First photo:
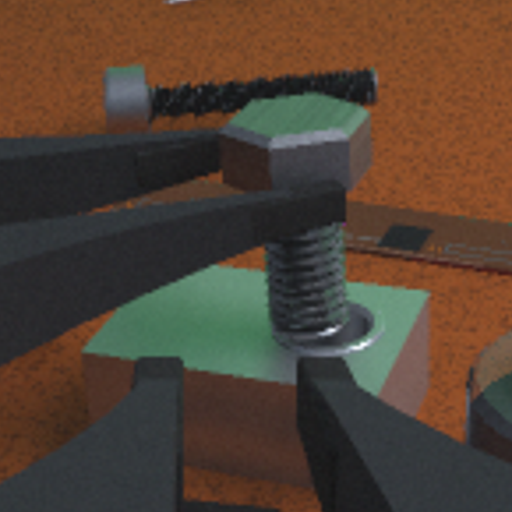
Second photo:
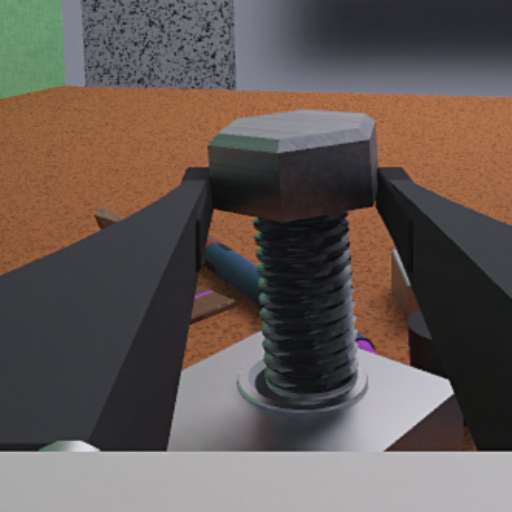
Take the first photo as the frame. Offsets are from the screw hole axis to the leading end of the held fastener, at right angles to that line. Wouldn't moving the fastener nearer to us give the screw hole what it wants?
No

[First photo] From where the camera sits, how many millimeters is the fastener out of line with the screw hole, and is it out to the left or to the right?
4.7 mm, to the left

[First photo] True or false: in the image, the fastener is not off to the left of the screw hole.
False

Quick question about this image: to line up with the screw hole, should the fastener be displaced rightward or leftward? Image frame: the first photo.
It should be displaced rightward.

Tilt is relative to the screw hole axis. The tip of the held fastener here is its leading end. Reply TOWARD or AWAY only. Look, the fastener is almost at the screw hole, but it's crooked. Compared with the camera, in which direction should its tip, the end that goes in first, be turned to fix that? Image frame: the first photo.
AWAY
